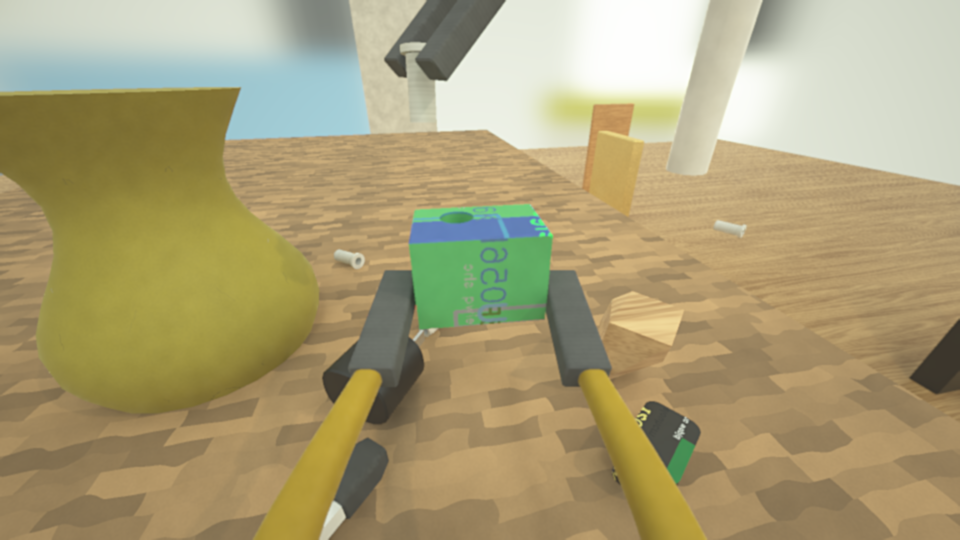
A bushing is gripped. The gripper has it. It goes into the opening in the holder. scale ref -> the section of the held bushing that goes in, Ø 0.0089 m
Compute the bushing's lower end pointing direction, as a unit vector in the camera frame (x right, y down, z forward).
[-0.01, 0.92, 0.40]
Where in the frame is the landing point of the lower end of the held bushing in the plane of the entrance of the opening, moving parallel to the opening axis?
(429, 187)
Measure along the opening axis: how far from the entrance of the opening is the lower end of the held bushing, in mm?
22.1 mm
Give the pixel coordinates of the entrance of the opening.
(456, 217)
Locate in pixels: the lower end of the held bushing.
(423, 122)
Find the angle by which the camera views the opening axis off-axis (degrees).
69.4
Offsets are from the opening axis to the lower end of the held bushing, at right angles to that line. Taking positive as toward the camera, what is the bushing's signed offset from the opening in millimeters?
-32.6 mm
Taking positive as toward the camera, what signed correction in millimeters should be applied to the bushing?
+32.6 mm
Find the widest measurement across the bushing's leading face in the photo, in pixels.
27
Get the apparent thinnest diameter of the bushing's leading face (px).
0
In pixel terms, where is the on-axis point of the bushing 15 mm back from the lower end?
(420, 71)
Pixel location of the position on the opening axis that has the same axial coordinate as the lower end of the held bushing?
(452, 135)
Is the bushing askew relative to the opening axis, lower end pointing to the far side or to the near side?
Near side
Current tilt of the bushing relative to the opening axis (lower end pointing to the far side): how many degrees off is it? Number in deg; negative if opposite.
-5.6
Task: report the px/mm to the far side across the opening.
1.2
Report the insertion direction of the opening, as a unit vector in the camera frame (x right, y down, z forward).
[0.01, 0.87, 0.49]
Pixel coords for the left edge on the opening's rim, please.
(439, 218)
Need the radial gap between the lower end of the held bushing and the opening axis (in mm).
33.6
